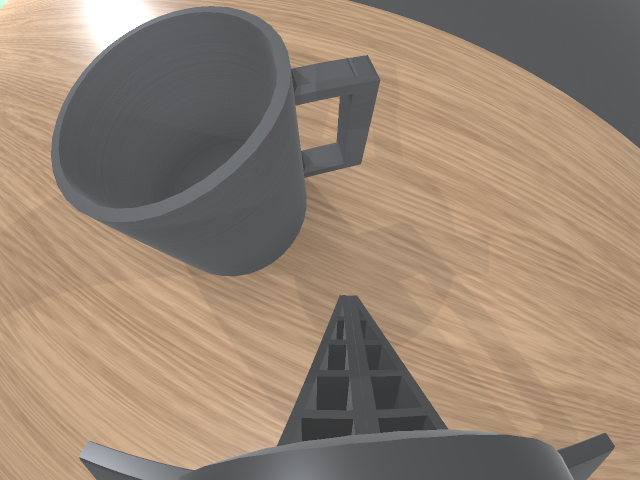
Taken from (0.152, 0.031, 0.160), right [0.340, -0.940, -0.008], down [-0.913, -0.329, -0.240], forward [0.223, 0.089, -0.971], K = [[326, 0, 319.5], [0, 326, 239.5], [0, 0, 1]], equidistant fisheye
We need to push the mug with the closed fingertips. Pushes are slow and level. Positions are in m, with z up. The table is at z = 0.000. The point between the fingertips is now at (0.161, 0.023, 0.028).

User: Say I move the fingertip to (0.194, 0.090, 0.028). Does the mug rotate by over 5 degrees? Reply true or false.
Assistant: false

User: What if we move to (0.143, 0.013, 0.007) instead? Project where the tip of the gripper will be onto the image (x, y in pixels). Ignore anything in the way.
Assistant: (351, 348)

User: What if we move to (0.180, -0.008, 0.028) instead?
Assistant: (431, 285)

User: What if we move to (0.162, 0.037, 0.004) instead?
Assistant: (318, 294)

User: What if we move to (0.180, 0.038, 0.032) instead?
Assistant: (329, 246)

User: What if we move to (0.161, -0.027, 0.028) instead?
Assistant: (458, 339)

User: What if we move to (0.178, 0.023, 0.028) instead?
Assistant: (362, 264)
